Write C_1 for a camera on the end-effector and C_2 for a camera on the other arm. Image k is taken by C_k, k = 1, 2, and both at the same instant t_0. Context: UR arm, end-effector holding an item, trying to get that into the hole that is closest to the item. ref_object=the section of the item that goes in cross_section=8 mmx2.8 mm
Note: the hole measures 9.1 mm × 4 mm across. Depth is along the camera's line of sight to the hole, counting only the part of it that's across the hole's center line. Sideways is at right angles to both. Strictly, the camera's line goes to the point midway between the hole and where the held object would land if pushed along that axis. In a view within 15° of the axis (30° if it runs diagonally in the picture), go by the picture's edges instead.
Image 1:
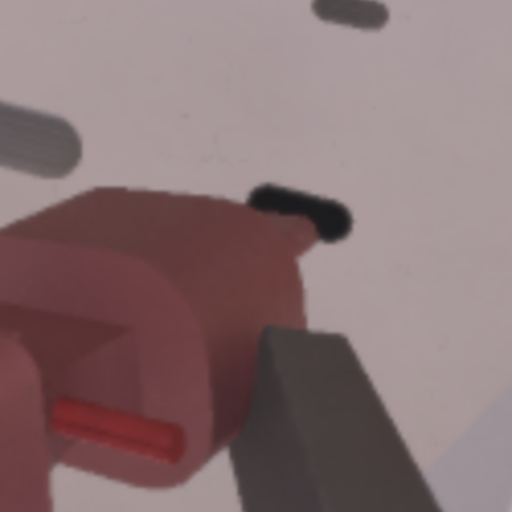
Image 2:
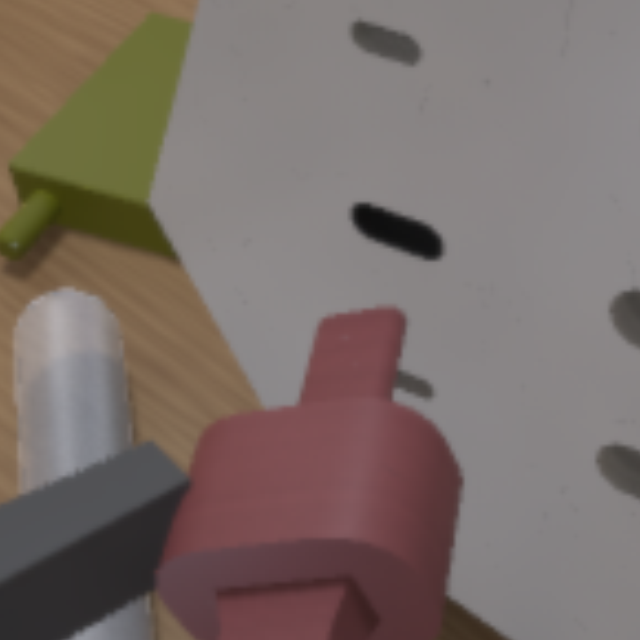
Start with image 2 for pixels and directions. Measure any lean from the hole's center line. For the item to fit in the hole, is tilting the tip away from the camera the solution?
No

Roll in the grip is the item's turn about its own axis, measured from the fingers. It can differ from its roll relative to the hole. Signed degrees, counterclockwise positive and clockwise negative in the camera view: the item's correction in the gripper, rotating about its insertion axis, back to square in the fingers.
-18.4°

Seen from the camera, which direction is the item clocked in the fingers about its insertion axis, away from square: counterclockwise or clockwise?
counterclockwise

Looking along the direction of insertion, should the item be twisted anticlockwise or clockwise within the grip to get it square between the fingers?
clockwise

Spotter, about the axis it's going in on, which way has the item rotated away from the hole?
Counterclockwise

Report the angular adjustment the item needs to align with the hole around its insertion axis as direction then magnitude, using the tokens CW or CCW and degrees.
CW 18.3

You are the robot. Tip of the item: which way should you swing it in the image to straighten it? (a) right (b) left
a

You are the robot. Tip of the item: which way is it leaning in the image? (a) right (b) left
b

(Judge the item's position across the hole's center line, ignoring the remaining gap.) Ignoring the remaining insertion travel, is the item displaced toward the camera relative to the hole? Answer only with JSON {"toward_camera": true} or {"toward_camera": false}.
{"toward_camera": false}

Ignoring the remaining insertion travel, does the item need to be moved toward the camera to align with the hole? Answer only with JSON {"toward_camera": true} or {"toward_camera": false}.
{"toward_camera": true}

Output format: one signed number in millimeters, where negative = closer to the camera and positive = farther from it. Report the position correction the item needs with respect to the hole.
-0.7

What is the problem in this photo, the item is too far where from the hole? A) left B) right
B
